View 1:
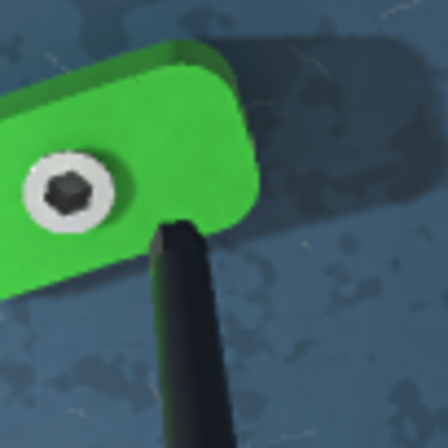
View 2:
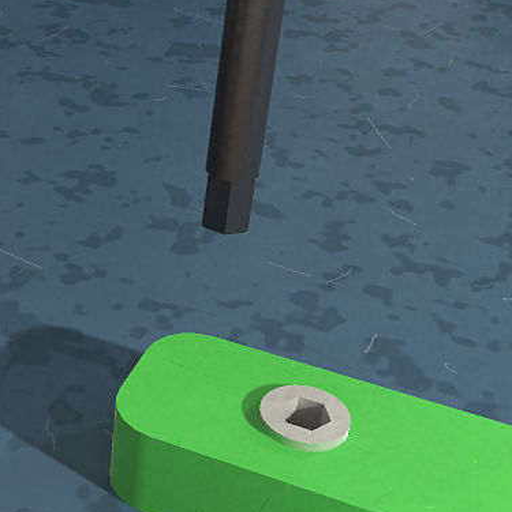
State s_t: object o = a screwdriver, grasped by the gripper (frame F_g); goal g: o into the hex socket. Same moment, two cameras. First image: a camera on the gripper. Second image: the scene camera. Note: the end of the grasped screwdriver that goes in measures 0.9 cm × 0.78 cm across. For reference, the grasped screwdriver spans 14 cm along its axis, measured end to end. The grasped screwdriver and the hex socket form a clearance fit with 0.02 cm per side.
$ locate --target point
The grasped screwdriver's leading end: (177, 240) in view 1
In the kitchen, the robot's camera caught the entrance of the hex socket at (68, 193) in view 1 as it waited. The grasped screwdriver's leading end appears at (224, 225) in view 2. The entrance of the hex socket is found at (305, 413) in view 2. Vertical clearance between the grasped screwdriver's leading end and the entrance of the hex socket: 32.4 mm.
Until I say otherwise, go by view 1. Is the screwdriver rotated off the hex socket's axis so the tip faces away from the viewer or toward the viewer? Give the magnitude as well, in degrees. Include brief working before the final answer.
If it were straight, the screwdriver would be seen about 24° from end-on
It's seen about 29° from end-on
Its back end leans 29 - 24 = 5° away from the viewer, so its tip points toward the viewer
=> Toward, 5°
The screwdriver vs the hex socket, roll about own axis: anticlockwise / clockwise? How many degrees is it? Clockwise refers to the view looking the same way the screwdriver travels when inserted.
Clockwise, 14°
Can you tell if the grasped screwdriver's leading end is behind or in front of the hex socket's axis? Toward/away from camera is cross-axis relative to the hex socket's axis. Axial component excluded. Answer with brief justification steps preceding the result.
View 1: tip at (177, 240), hex socket at (68, 193)
View 2: tip at (224, 225), hex socket at (305, 413)
Let g be the gap along the axis, d the offset away from view 1's camera, and s the offset to the right in view 1
s ≈ 18.8 mm
In view 1 it looks 4.1 mm out along the axis: 0.37 g + 0.92 d - 0.1 s = 4.1
In view 2 it looks 28.5 mm out along the axis: 0.78 g + 0.52 d + 0.35 s = 28.5
Solving: g = 32.5 mm, d = -6.6 mm
=> In front
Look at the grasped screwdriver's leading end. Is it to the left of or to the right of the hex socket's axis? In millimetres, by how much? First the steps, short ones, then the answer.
Tip at (177, 240), hex socket at (68, 193)
Gap along the axis ≈ 32.4 mm
Pushed straight in, it lands at (178, 169)
Its miss has a component of 106.2 px to the right
Scale that way ≈ 5.66 px/mm
Offset = 106.2 / 5.66 = 18.8 mm
=> Right, 18.8 mm
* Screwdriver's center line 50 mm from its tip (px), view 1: (199, 433)
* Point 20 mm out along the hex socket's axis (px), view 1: (59, 236)
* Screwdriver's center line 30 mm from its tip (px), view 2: (248, 55)
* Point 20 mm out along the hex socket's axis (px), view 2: (323, 322)
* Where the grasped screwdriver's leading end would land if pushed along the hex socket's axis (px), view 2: (204, 374)
